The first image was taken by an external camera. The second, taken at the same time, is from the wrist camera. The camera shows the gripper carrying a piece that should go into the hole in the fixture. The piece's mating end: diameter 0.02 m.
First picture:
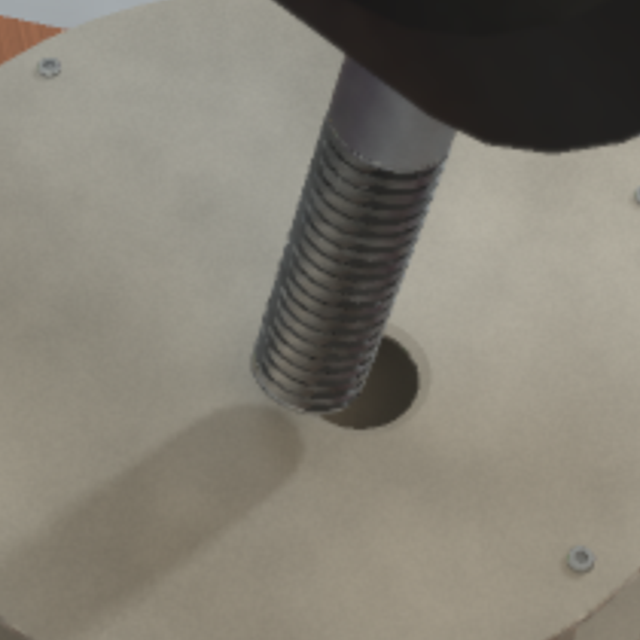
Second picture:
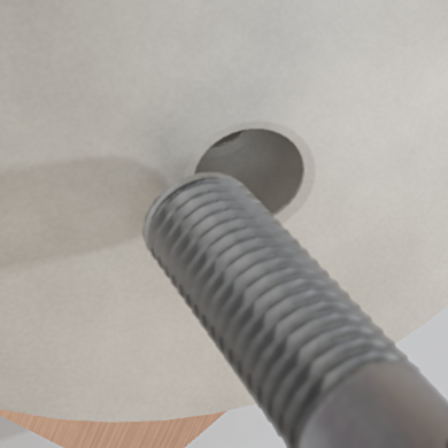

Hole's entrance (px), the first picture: (358, 373)
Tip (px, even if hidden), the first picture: (307, 371)
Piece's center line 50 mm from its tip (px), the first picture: (377, 162)
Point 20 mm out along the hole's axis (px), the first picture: (365, 303)
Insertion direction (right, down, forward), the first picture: [-0.07, 0.71, 0.71]
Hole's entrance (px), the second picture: (252, 179)
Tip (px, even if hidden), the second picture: (198, 217)
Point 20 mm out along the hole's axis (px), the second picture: (279, 228)
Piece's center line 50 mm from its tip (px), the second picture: (335, 385)
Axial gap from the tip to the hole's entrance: 11.0 mm
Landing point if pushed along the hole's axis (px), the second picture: (186, 190)
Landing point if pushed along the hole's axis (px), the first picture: (304, 409)
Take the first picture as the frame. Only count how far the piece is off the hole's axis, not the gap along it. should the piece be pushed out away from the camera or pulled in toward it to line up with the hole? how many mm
pushed out away from the camera, 8.5 mm
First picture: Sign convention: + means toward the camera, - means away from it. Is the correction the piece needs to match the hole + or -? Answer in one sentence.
The correction is -.
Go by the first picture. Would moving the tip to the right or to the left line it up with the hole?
Right
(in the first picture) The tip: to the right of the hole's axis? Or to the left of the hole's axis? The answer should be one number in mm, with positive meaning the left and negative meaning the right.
8.7
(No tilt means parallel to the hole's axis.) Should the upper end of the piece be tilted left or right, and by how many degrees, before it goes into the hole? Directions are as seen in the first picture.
Left, 10 degrees
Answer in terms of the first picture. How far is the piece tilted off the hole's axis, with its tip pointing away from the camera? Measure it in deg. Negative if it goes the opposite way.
-5
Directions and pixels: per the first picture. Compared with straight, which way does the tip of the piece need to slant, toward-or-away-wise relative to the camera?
Away from the camera
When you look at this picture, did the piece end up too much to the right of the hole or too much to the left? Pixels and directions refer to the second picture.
left
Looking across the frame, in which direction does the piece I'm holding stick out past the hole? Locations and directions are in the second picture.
To the left.
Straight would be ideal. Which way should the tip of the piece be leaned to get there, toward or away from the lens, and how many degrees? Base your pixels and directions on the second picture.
Away from the lens, 6°
